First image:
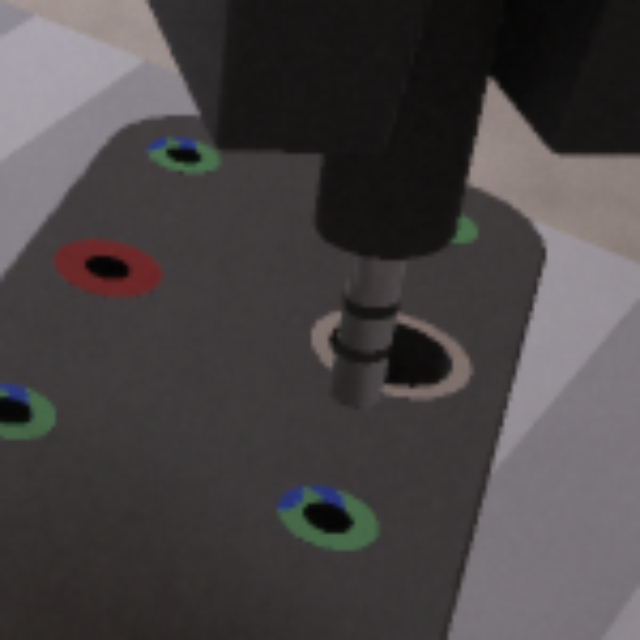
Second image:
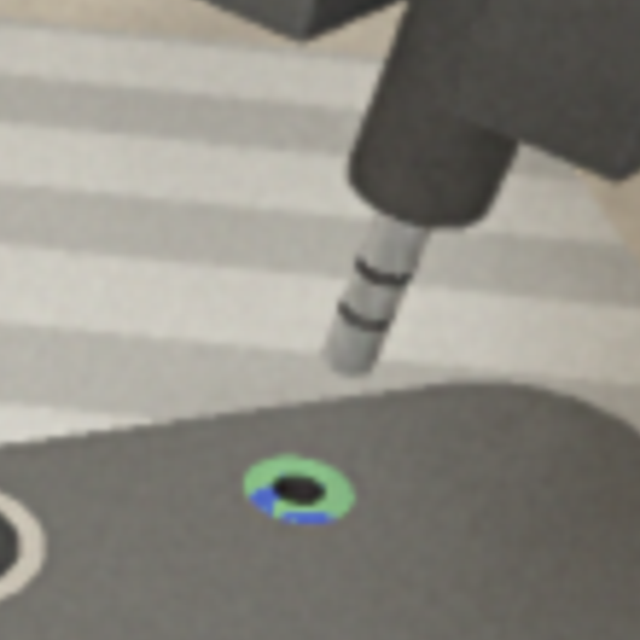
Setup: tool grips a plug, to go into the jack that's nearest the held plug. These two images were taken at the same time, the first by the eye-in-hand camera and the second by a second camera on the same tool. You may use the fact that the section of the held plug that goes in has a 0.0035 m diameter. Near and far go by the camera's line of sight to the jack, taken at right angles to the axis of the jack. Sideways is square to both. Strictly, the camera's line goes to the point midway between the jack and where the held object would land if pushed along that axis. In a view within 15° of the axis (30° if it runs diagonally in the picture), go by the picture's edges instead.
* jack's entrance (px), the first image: x=327, y=518
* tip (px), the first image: x=354, y=398
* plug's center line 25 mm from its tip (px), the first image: x=412, y=62
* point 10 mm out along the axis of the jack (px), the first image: x=368, y=410
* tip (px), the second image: x=344, y=364
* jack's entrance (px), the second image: x=298, y=490
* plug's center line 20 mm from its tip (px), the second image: x=454, y=97
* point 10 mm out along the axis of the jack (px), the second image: x=324, y=369
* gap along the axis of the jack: 11 mm
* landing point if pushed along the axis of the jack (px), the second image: x=315, y=498
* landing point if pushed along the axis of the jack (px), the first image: x=310, y=517

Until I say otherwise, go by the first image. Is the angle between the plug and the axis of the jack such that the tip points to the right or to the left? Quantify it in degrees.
right, 8.0 deg

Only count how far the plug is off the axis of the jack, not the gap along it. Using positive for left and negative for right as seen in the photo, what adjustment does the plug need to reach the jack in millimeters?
-1 mm

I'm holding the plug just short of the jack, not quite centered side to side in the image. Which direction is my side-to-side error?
Leftward.

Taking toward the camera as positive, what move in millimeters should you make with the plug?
-1 mm

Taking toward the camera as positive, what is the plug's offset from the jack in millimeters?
1 mm

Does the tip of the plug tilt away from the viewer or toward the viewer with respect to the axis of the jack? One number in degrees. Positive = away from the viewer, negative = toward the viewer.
4.2

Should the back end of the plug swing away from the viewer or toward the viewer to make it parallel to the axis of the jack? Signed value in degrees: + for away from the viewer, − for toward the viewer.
4.2

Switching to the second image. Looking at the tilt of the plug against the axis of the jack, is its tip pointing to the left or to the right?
left
